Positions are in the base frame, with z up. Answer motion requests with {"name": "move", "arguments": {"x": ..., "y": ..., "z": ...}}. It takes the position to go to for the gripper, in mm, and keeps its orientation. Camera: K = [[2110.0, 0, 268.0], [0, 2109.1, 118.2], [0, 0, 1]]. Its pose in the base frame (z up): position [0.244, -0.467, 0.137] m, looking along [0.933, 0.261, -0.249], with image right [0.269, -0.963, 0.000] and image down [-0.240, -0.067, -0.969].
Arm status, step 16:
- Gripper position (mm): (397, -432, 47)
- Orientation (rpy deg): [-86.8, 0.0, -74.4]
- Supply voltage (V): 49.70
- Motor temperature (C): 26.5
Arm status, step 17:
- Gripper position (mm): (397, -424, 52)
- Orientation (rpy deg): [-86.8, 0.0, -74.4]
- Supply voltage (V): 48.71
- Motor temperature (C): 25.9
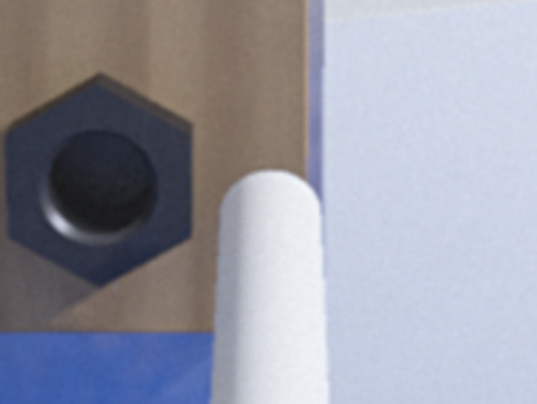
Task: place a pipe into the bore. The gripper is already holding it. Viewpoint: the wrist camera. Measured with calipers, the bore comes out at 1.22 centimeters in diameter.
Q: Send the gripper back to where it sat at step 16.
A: {"name": "move", "arguments": {"x": 397, "y": -432, "z": 47}}
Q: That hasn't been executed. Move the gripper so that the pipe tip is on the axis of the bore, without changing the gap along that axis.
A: {"name": "move", "arguments": {"x": 392, "y": -405, "z": 54}}
